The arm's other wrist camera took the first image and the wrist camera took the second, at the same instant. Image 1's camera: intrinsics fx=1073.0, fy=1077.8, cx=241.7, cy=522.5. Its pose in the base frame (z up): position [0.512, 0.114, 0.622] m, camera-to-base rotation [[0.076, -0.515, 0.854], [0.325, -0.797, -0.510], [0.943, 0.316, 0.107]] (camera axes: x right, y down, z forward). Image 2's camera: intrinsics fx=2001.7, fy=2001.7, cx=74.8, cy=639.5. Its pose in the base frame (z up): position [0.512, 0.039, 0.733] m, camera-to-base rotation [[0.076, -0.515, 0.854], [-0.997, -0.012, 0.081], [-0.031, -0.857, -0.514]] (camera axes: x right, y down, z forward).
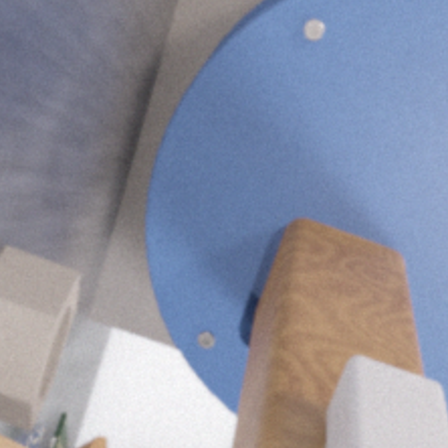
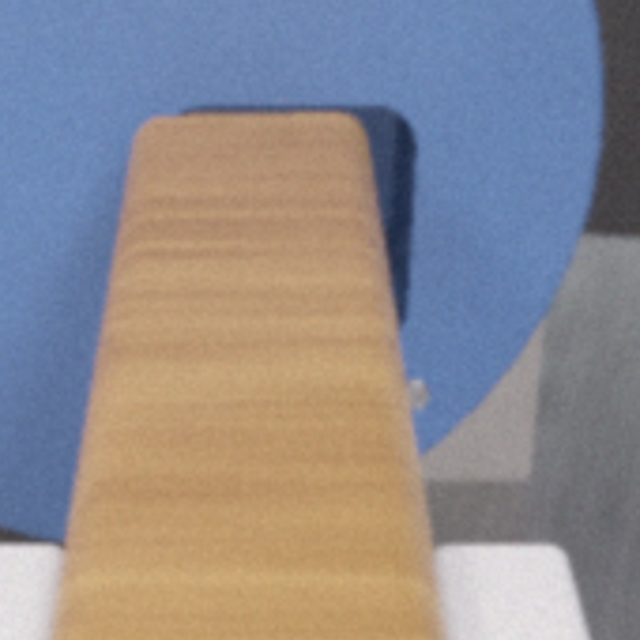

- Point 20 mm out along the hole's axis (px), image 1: (316, 337)
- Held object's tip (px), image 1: (328, 291)
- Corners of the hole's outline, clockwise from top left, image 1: (277, 218), (407, 266), (355, 386), (232, 342)
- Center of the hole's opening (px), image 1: (317, 305)
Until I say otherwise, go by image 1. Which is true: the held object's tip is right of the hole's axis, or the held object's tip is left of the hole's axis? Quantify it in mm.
Right, 2.4 mm
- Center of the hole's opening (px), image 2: (284, 231)
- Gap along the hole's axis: 1.6 mm
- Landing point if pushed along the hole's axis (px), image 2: (249, 223)
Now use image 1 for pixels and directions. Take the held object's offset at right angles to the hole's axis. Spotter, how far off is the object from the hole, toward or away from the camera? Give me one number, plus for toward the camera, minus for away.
+3.8 mm
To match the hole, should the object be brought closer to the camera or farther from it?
Farther
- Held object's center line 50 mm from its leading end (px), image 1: (326, 381)
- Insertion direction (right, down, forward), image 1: [0.08, -0.52, 0.85]
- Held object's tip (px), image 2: (249, 228)
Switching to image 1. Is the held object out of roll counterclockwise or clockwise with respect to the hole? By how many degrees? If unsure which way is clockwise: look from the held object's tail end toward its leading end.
Counterclockwise, 1°
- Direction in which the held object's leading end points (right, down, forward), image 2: [0.08, -0.52, 0.85]
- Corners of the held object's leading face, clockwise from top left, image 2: (131, 116), (368, 112), (360, 334), (137, 336)
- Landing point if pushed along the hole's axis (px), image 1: (328, 289)
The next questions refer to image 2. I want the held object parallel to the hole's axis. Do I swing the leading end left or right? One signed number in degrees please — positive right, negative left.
0
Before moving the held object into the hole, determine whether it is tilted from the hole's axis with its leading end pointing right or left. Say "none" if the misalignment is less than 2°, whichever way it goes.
none
